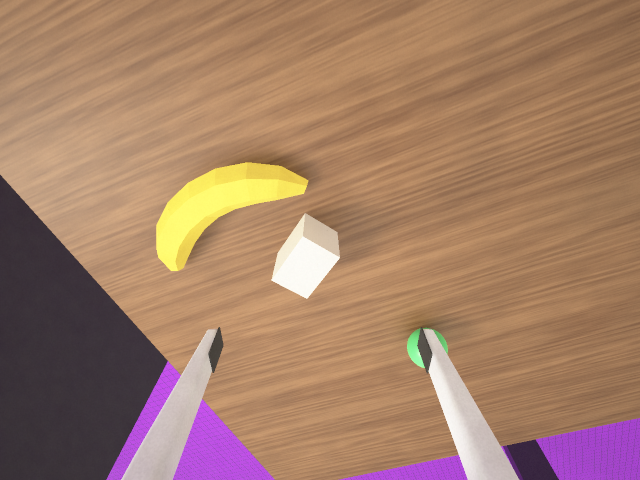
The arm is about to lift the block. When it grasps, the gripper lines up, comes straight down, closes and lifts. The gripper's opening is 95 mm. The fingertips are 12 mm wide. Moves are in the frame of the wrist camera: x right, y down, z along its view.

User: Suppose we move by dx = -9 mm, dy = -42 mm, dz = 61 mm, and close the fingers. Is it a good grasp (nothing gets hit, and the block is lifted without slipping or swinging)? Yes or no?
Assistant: Yes
